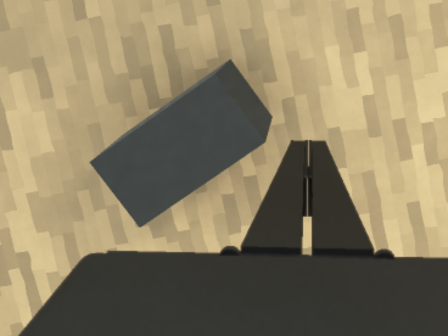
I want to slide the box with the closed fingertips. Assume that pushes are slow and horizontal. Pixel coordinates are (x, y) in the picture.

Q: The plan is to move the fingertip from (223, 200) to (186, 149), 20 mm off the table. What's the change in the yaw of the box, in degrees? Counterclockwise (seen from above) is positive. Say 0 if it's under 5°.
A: -25
